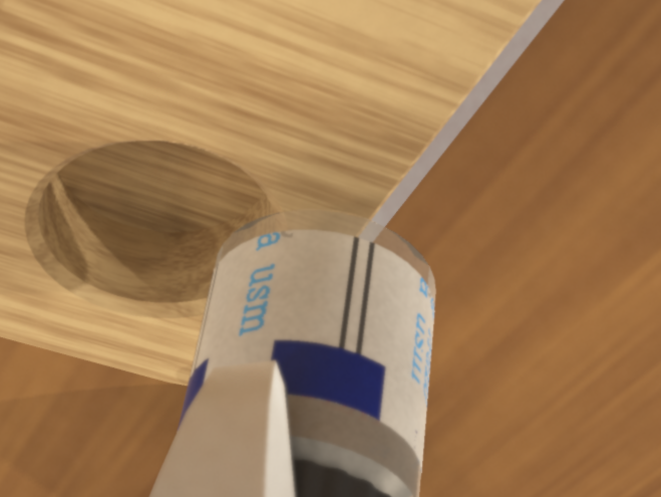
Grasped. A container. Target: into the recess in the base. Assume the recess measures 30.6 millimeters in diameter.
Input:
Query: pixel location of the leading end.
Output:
[326, 271]
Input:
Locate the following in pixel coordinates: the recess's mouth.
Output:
[157, 236]
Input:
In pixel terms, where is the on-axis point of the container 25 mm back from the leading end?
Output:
[299, 448]
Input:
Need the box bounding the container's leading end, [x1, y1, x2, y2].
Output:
[234, 208, 419, 327]
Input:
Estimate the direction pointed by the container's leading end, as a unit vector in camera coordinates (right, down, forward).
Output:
[0.14, -0.78, 0.61]
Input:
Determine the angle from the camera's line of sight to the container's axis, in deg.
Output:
51°
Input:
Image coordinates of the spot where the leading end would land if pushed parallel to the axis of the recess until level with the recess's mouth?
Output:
[324, 219]
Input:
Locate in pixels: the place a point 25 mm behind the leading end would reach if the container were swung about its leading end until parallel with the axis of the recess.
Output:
[331, 445]
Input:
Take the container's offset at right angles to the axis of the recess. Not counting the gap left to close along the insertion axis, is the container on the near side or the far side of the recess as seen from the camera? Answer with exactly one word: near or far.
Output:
near
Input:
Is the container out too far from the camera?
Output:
No
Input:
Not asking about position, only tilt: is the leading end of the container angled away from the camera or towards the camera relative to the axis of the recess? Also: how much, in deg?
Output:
towards, 3°
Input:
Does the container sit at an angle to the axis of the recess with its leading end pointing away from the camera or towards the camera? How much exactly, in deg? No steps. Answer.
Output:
towards, 3°
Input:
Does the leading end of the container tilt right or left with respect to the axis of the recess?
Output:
right
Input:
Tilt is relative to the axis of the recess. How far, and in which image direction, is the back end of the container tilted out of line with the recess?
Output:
8° to the left
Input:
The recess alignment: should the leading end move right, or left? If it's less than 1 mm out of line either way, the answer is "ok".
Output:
left
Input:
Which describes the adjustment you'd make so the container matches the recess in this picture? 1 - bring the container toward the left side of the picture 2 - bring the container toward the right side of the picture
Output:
1
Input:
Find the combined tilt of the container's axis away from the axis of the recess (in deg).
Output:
8°
